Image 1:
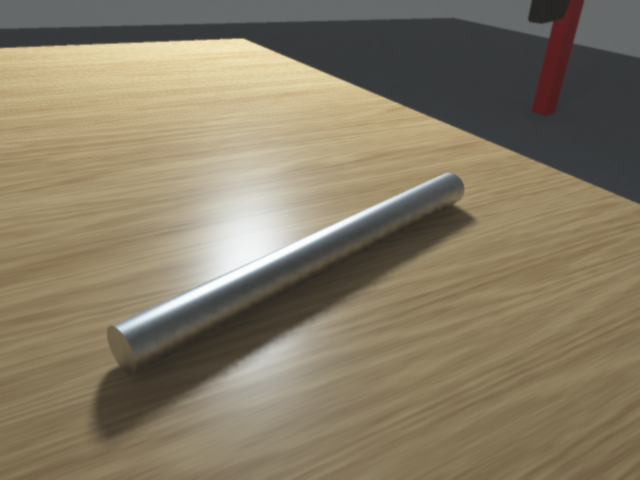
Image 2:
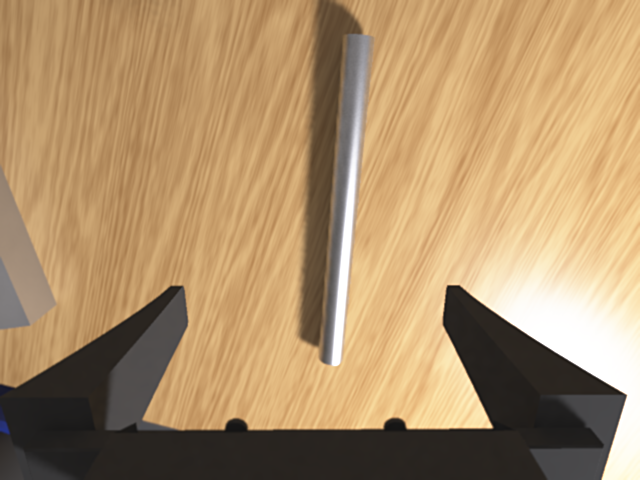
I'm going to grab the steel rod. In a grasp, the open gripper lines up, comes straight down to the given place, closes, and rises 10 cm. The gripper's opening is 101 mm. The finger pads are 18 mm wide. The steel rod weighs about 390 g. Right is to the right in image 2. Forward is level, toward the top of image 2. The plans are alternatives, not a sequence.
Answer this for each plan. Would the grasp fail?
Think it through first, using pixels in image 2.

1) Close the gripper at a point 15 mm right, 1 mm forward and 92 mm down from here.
Open fingertips: [256, 230] and [424, 230]
Their height above the table: 22 mm
Way in: clear.
Between the pads: nothing. They close 4 mm short of it.
Answer: Yes

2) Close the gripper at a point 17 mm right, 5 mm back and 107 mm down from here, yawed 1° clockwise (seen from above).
Open fingertips: [262, 230] and [419, 233]
Their height above the table: 6 mm
Way in: clear.
The fingers overlap it by 11 mm from their tips.
Width at the pads: 17 mm
Once gripped, the pads press on it head-on.
Weight: about 390 g
Center of mass: [342, 218], 10 mm horizontally from the middle of where it's gripped
The pads can hold that.
Answer: No

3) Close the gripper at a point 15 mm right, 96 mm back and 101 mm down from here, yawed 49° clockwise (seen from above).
Open fingertips: [289, 310] and [381, 401]
Their height above the table: 13 mm
Way in: clear.
The fingers overlap it by 5 mm from their tips.
They meet a corner or a slope.
That's too steep for friction to hold.
Answer: Yes
